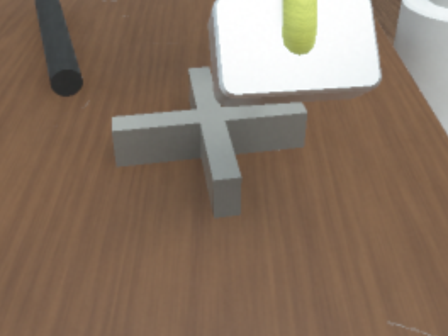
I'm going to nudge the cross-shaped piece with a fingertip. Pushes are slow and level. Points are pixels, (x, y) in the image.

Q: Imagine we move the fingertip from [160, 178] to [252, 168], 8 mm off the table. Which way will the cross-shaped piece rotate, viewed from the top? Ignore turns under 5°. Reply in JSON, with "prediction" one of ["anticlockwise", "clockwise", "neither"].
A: {"prediction": "anticlockwise"}
